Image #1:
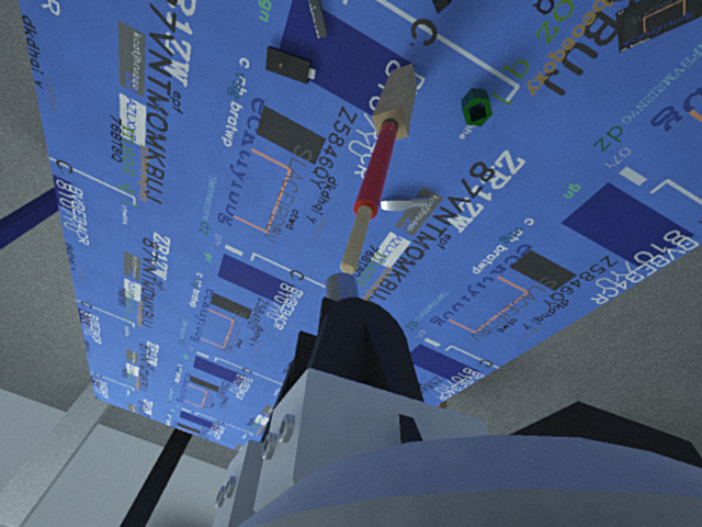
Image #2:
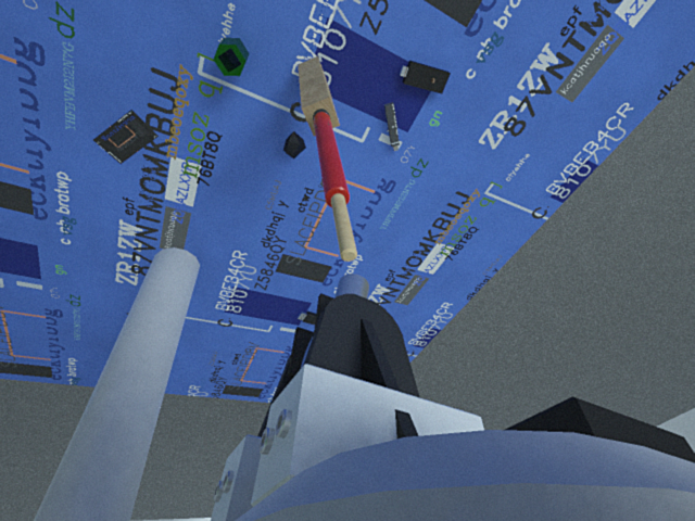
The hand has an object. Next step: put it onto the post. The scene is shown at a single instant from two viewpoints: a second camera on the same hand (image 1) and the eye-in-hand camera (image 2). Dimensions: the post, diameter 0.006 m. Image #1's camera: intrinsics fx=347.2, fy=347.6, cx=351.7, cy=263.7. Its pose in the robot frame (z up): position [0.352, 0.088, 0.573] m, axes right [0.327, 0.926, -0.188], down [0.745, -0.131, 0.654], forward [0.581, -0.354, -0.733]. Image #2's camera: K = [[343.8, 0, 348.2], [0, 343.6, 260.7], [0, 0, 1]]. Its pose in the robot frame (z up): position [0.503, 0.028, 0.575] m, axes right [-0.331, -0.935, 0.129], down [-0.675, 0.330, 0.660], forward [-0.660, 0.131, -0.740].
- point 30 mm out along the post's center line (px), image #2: (362, 324)
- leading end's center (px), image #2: (353, 285)
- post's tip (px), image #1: (347, 269)
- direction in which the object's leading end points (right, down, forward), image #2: [0.16, -0.61, 0.78]
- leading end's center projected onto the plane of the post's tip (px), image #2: (349, 264)
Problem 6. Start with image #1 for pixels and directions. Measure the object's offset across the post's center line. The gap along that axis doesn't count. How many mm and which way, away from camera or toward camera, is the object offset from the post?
3.4 mm toward the camera.
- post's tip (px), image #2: (349, 256)
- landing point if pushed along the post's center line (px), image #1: (347, 261)
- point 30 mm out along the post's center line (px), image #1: (327, 337)
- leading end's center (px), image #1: (340, 282)
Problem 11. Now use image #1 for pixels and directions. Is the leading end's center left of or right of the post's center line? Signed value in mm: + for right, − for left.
-1.0
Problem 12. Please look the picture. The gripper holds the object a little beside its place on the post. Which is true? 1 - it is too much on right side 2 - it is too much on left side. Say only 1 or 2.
2
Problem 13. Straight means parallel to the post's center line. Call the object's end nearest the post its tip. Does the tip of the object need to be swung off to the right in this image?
Yes.
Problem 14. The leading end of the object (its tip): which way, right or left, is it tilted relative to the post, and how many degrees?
Left, 17°
